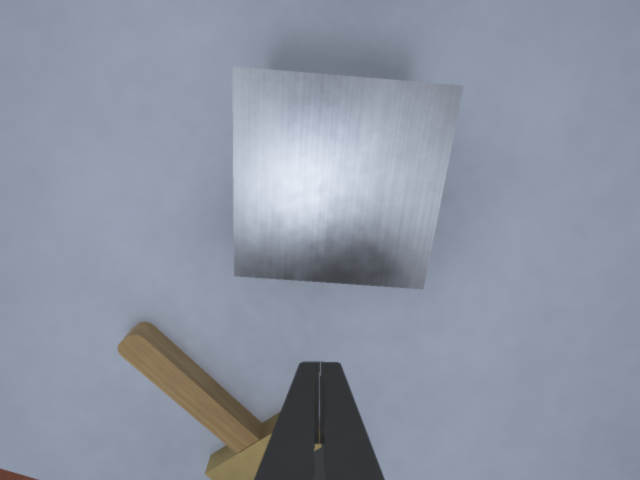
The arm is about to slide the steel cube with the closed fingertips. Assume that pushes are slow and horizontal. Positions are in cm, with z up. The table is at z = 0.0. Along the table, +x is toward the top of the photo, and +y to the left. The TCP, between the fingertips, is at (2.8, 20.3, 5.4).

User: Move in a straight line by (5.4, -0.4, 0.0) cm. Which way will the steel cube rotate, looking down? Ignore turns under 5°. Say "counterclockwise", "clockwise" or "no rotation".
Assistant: no rotation

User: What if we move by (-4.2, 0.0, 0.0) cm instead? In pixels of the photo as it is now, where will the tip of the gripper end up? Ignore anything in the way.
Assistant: (320, 443)

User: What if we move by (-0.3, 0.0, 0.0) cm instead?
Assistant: (320, 371)

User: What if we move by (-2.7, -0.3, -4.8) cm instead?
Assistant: (326, 347)

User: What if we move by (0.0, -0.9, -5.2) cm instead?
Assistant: (337, 298)
